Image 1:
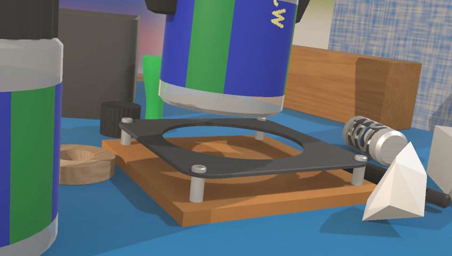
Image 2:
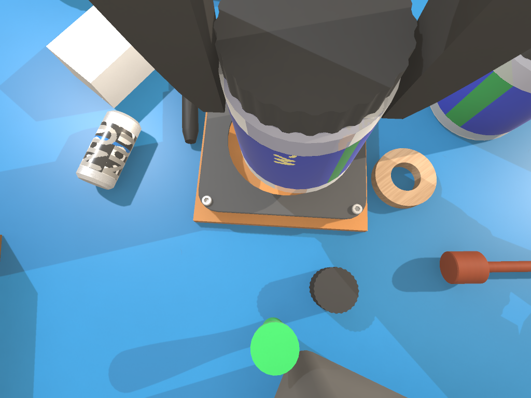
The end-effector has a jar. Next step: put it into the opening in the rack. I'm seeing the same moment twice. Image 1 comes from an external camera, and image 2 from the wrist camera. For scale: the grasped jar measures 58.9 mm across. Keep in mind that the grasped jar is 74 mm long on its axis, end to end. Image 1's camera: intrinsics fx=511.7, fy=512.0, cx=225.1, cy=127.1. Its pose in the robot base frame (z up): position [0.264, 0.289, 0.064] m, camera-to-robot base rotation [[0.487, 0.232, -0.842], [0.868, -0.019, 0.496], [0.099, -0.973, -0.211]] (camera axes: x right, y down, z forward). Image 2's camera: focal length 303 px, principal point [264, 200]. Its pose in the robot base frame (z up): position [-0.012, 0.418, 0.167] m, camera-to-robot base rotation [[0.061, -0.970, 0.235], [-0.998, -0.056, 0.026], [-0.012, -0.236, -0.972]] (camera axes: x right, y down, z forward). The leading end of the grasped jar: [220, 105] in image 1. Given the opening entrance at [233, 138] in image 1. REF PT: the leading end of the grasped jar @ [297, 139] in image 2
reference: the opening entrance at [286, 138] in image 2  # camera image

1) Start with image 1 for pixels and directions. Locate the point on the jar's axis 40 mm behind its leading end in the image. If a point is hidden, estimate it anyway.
[230, 19]

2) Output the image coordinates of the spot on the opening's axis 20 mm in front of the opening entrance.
[237, 97]

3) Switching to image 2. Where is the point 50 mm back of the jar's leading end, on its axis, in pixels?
[306, 78]

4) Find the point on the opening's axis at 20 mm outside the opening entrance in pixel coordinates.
[289, 120]

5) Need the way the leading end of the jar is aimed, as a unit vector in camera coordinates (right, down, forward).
[0.04, 0.23, 0.97]

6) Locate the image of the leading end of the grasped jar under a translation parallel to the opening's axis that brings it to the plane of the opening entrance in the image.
[294, 150]

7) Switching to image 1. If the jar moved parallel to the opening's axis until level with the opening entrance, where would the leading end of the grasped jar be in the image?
[217, 135]

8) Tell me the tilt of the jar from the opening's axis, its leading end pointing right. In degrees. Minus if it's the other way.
-1

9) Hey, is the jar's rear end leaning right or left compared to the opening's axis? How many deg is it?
Right, 1°

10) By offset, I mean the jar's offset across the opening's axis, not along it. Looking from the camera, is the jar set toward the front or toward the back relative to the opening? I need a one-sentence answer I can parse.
It is set toward the back.

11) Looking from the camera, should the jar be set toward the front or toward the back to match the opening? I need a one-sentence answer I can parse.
It should be set toward the front.

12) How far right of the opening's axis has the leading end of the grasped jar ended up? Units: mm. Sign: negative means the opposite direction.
-7.9
